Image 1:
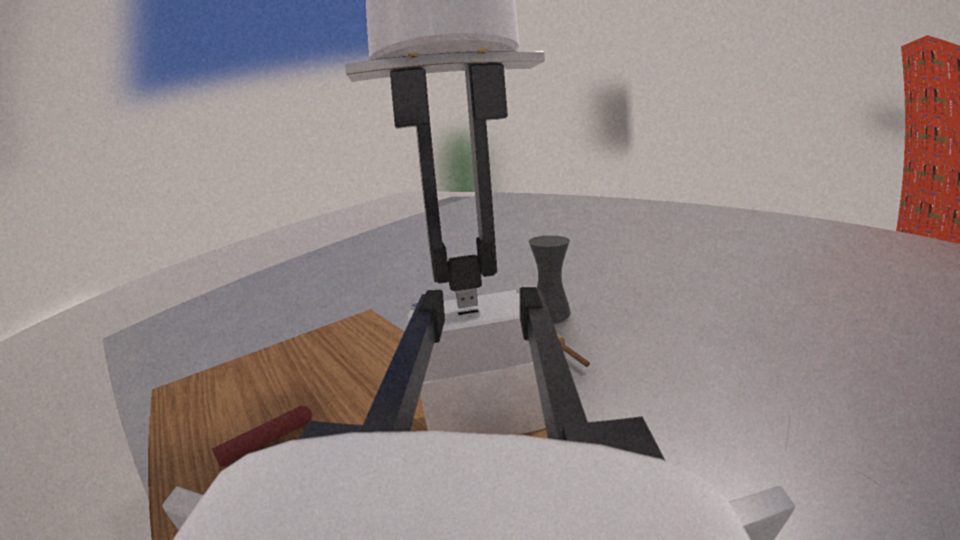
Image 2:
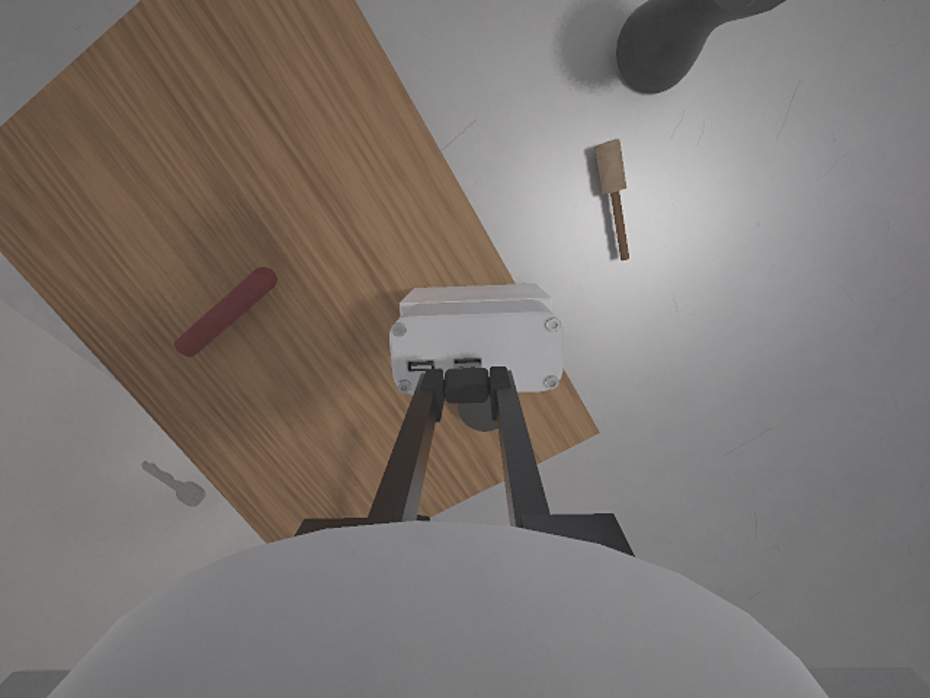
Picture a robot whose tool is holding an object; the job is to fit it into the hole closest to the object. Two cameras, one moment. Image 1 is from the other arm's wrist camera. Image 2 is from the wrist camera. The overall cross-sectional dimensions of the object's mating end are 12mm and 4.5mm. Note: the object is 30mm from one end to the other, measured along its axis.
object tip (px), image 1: (467, 305)
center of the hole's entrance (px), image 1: (468, 312)
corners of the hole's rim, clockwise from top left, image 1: (457, 312), (477, 309), (479, 312), (458, 315)
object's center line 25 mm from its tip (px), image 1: (463, 265)
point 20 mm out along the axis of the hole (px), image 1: (465, 281)
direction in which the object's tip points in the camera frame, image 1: [0.08, 0.94, 0.34]
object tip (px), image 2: (467, 367)
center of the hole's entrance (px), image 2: (467, 364)
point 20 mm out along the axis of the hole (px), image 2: (466, 380)
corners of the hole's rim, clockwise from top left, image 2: (454, 360), (480, 359), (480, 369), (454, 369)
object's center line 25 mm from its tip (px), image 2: (466, 389)
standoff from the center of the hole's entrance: 4.3 mm
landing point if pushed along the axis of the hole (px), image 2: (467, 364)
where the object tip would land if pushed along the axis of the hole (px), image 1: (468, 312)
